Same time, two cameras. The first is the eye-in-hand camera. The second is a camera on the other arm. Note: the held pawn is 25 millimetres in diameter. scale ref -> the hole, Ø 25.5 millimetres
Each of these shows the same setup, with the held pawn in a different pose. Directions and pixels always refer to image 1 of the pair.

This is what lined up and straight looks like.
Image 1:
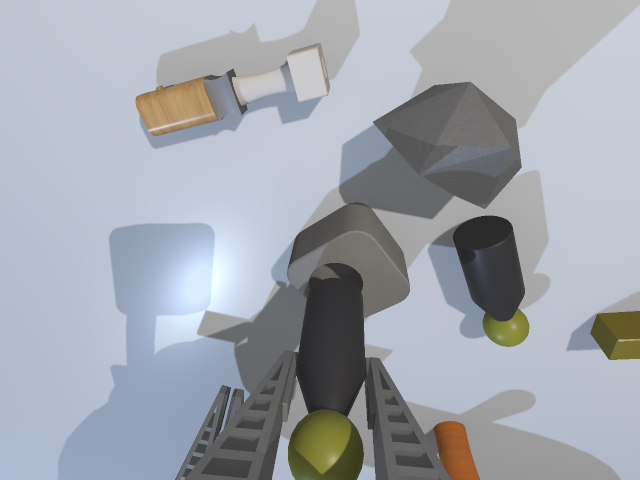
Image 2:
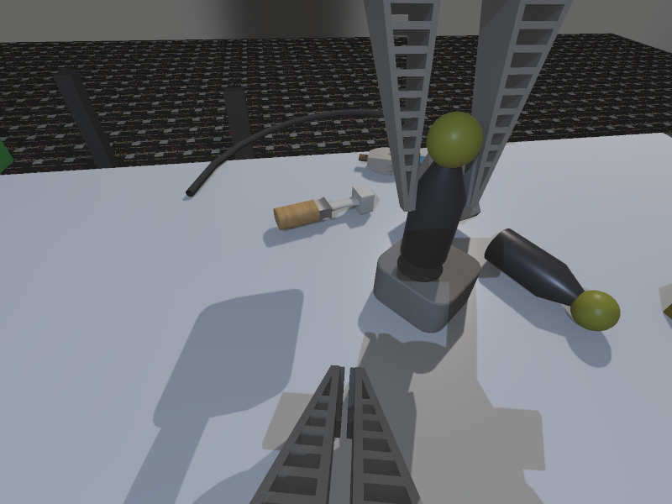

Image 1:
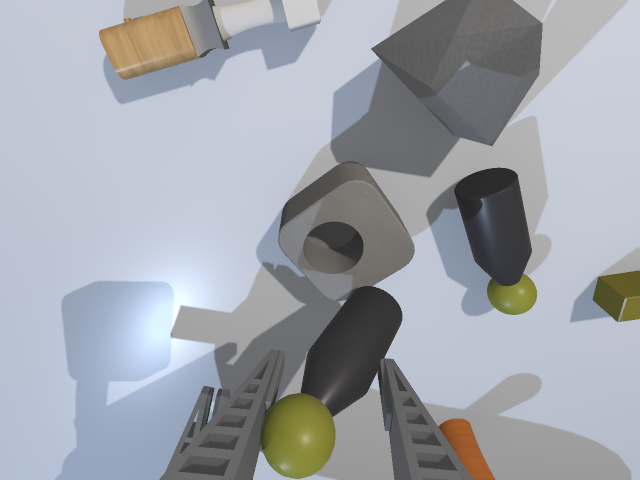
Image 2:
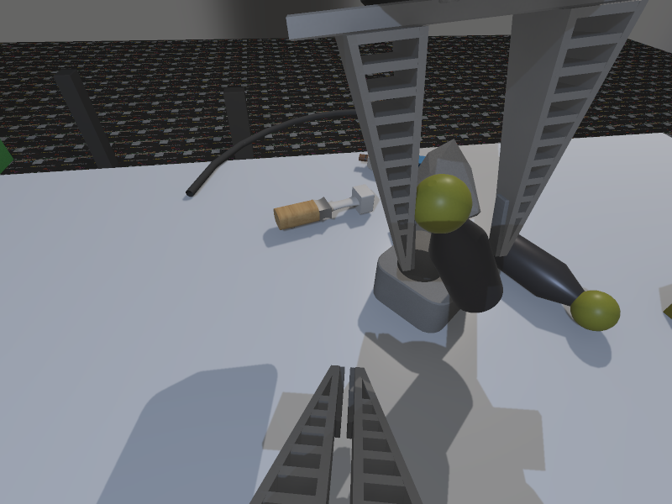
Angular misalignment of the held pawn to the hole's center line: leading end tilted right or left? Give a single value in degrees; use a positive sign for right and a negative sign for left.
29.3
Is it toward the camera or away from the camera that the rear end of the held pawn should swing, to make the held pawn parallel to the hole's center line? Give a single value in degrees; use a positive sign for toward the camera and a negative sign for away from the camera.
-6.7
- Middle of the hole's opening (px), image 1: (333, 248)
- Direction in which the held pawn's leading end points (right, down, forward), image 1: [0.48, -0.42, 0.77]

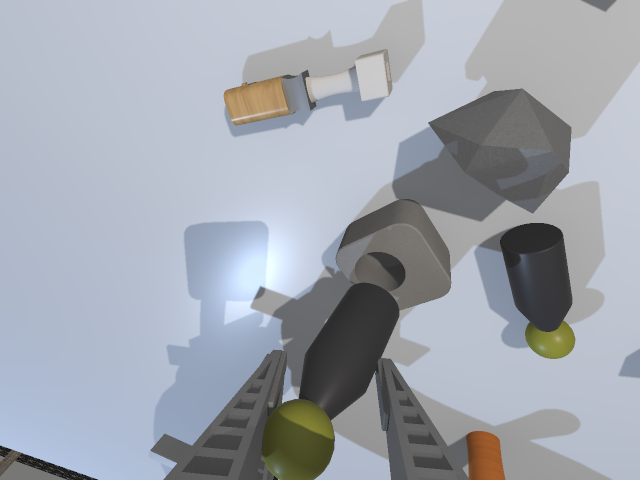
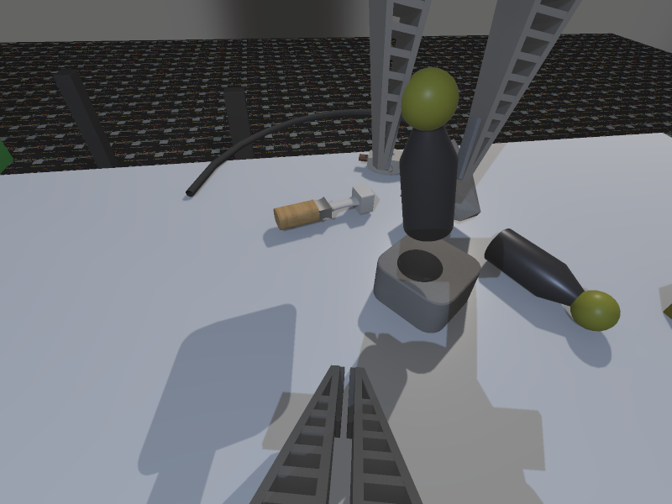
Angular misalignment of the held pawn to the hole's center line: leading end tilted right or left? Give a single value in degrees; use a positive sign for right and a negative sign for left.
11.9
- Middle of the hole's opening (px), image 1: (379, 272)
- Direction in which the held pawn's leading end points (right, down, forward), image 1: [0.46, -0.49, 0.74]

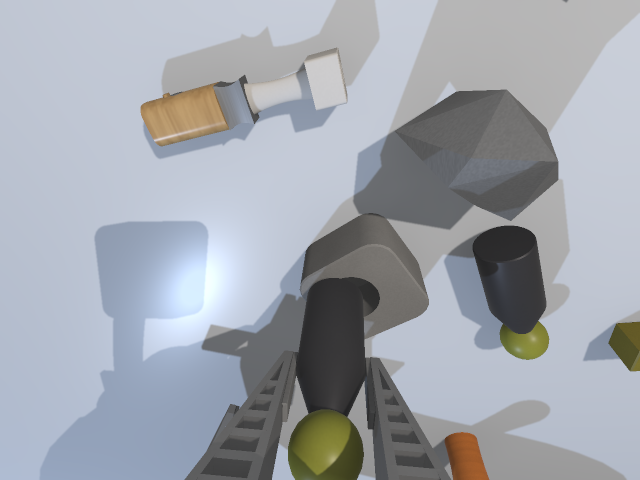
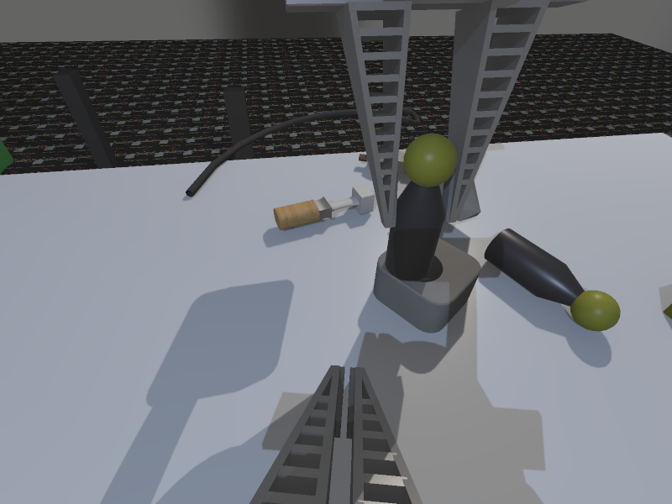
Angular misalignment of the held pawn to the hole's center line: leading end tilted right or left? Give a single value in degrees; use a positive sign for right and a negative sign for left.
1.1
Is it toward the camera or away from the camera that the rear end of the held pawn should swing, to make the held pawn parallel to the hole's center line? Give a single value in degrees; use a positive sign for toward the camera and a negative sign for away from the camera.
0.2
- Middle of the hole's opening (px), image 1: (351, 299)
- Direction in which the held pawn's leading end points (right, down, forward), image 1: [0.08, -0.56, 0.82]
